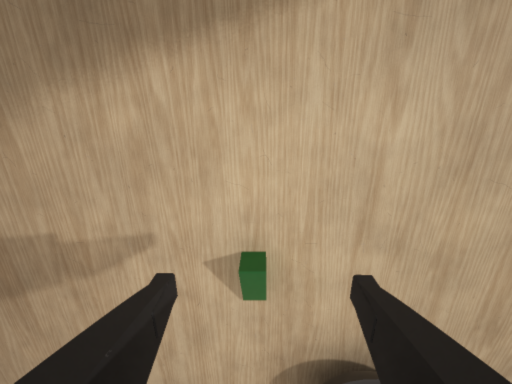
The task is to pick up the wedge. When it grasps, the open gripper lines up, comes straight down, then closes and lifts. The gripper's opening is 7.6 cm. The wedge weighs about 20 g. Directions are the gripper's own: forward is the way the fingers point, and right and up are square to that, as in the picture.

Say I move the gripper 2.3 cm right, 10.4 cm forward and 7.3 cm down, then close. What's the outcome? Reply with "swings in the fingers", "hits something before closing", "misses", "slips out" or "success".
hits something before closing
